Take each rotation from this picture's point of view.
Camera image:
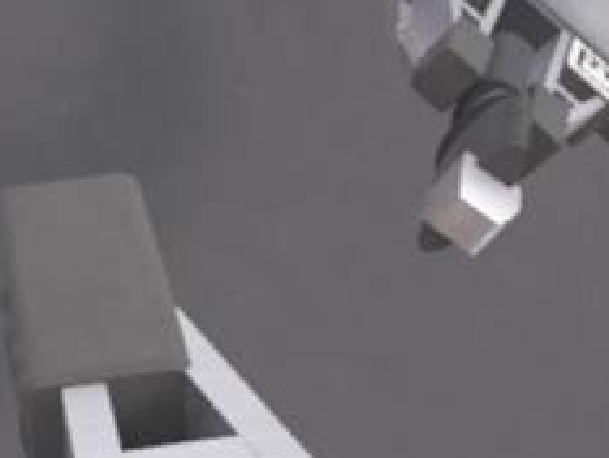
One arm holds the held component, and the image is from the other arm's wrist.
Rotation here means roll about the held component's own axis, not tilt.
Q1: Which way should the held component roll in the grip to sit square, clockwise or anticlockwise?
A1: Clockwise
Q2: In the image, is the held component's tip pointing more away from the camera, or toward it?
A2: Toward
